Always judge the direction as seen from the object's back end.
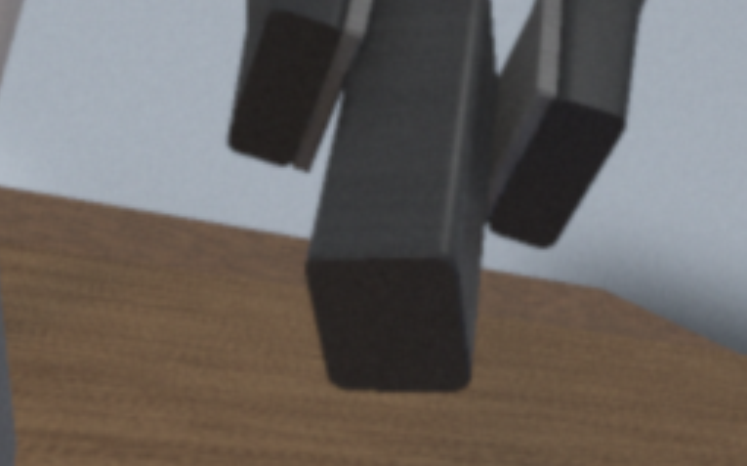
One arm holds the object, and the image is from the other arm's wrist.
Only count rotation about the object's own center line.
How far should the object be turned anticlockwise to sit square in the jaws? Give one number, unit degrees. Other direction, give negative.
25
